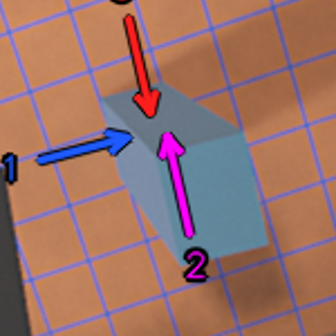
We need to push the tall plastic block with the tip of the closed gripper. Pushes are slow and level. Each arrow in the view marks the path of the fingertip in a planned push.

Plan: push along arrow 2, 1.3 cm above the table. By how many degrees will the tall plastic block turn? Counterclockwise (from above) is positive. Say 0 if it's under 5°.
19
